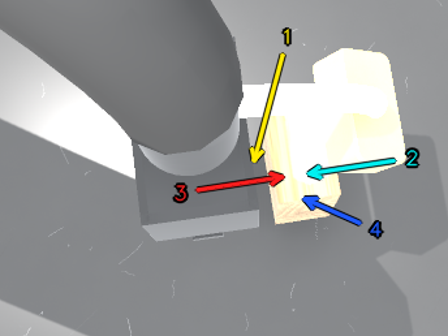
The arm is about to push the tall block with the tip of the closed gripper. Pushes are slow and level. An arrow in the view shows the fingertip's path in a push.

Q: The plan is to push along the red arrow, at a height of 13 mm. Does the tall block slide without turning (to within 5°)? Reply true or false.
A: true
